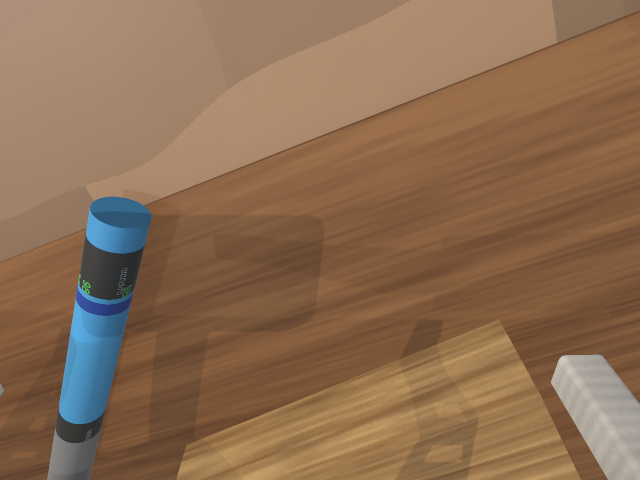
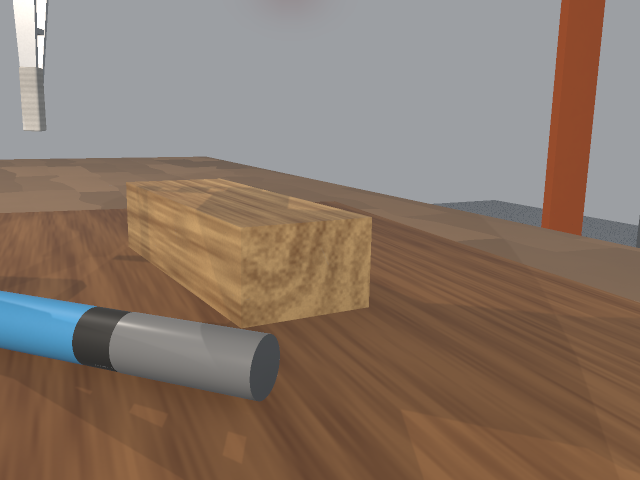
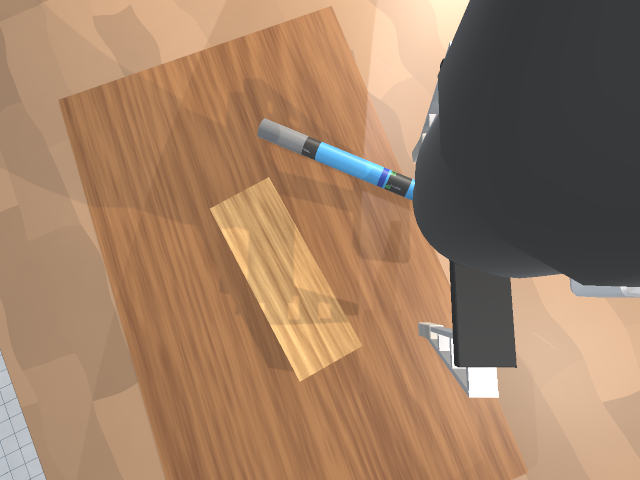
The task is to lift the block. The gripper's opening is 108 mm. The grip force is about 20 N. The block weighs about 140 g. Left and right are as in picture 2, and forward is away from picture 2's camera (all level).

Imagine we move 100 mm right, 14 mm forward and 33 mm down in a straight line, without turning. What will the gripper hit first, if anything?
The block
